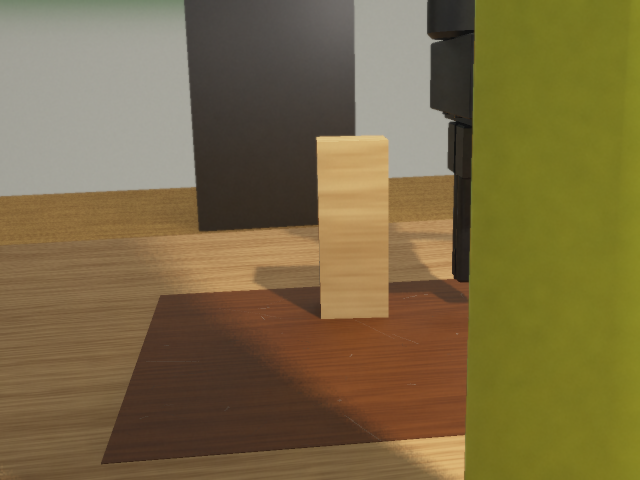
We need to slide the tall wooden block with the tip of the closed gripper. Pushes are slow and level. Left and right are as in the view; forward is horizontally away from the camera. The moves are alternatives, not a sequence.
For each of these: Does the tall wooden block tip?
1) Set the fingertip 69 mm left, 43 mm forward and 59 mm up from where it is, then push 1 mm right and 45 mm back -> Yes
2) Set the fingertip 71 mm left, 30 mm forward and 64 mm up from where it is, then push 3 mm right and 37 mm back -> Yes
